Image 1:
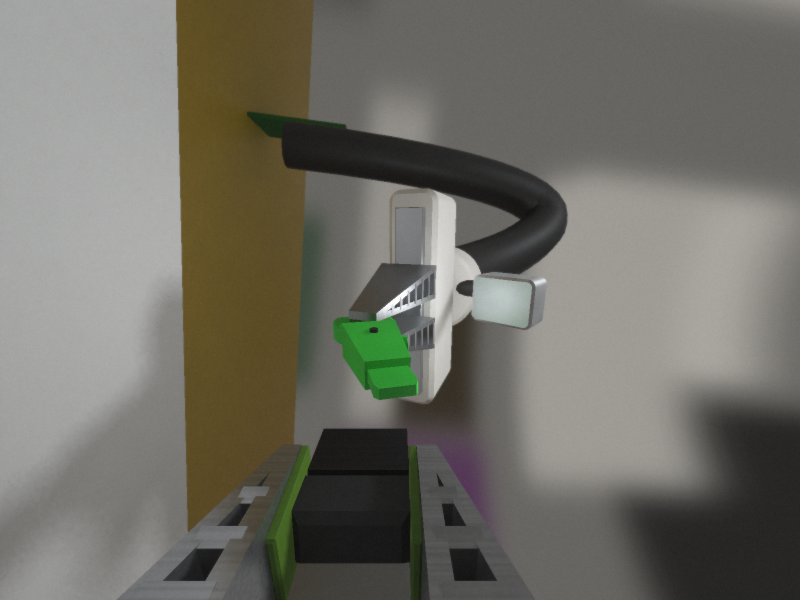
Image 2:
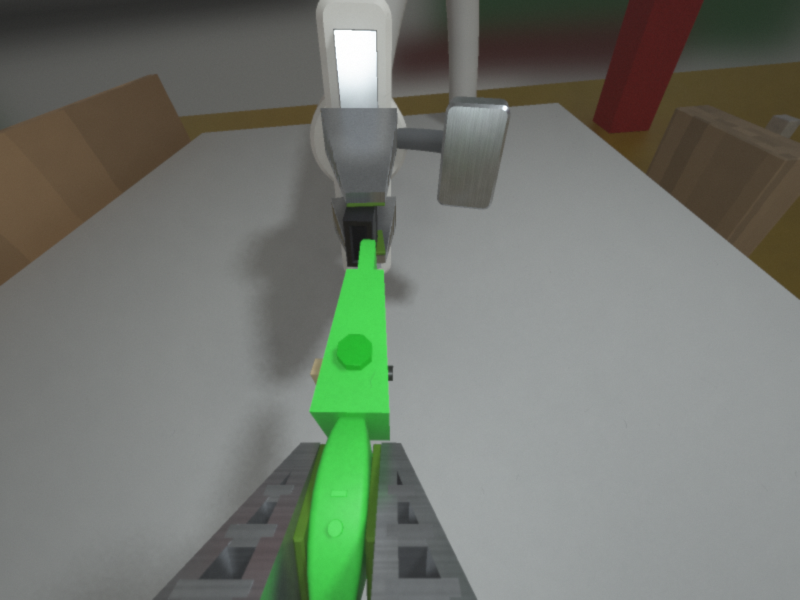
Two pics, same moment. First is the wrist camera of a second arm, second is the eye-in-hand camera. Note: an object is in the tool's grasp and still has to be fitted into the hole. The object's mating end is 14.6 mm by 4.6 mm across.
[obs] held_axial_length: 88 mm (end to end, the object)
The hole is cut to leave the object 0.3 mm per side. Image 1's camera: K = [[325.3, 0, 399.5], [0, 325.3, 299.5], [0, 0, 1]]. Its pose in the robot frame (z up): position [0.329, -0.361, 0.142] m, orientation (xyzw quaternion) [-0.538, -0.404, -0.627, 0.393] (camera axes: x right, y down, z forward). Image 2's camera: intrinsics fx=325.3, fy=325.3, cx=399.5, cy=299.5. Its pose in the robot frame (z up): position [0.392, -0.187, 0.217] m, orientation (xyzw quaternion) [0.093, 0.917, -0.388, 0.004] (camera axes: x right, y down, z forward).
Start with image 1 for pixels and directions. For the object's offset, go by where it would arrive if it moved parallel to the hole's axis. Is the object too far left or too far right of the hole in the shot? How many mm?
Right, 7.7 mm
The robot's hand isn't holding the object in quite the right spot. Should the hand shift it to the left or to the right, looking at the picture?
It should shift it to the left.
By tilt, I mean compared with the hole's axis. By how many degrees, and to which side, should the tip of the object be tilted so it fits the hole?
14.6° to the left
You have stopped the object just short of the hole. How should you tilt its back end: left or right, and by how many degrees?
Right, 14.6°
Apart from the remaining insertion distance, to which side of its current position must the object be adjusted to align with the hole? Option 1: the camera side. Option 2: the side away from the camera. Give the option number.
2
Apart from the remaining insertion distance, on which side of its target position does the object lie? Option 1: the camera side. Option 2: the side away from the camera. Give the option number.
1
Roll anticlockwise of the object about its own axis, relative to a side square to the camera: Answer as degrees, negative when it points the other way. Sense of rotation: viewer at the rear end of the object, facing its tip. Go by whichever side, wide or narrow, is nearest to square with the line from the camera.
25.6
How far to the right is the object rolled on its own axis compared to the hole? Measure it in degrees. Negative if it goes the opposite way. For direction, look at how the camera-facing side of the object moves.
0.0
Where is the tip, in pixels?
[398, 392]
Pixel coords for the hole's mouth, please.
[366, 447]
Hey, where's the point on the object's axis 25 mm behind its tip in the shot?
[382, 362]
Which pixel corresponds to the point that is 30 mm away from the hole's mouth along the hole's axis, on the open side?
[374, 392]
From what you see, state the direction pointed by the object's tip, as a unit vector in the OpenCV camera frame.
[0.25, 0.19, -0.95]
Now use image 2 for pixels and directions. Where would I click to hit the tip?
[369, 252]
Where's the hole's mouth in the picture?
[359, 245]
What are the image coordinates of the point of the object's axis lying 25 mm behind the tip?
[364, 316]
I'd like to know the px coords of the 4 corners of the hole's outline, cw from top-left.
[351, 227], [364, 227], [366, 261], [354, 261]
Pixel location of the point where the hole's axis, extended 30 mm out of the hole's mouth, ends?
[349, 293]
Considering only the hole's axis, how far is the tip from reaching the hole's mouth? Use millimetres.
18.6 mm
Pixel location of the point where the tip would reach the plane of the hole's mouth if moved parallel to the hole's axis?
[373, 226]
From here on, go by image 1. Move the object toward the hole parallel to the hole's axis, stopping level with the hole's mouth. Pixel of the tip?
[397, 426]
